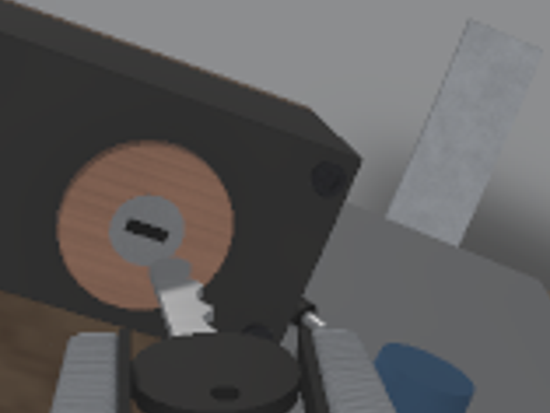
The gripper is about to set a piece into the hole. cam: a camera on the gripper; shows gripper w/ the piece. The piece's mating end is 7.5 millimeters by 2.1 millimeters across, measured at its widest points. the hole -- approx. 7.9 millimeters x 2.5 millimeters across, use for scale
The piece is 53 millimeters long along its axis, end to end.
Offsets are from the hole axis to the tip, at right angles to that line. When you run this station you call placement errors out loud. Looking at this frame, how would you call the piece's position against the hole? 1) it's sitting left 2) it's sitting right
2
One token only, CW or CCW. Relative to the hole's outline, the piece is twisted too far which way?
CCW
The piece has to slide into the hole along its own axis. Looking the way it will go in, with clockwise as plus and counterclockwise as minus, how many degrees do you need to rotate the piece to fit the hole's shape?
+22°
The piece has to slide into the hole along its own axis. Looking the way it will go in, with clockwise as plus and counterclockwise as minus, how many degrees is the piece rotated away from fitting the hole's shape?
-22°
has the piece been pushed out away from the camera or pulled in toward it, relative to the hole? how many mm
pushed out away from the camera, 2.4 mm
